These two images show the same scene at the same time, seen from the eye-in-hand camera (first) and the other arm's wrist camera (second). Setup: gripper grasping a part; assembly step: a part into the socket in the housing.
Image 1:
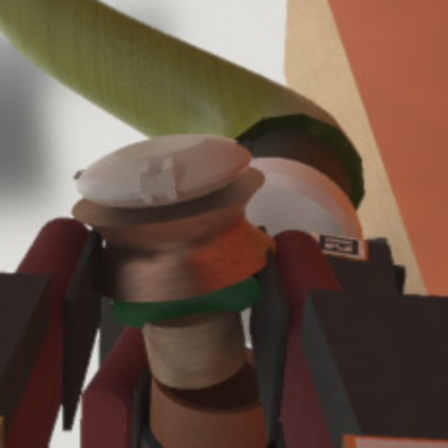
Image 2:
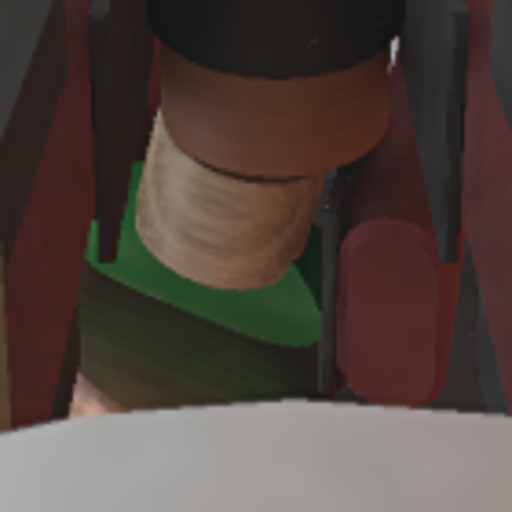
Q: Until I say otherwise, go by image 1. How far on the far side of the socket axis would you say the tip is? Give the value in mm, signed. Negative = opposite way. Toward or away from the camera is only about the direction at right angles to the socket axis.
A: 0.5
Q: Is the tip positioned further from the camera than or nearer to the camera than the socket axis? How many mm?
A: 0.5 mm further
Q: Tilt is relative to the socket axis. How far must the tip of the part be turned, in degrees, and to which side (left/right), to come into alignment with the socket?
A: 13.4 degrees, left
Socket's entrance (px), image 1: x=214, y=374
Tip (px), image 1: x=199, y=361
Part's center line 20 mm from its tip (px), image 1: x=182, y=271
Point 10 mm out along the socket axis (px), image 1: x=217, y=330
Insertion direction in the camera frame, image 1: [-0.06, 0.98, 0.21]
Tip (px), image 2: x=245, y=128
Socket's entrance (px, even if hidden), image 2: x=275, y=109
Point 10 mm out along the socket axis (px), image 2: x=274, y=189
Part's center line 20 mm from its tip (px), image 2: x=205, y=275
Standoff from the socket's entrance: 2.4 mm
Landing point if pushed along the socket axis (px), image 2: x=245, y=109
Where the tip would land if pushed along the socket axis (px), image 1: x=198, y=371
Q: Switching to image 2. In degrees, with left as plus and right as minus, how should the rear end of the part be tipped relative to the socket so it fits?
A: -13.3°
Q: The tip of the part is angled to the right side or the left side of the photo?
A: It is angled to the right side.
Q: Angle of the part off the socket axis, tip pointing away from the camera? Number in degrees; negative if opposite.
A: -2.0
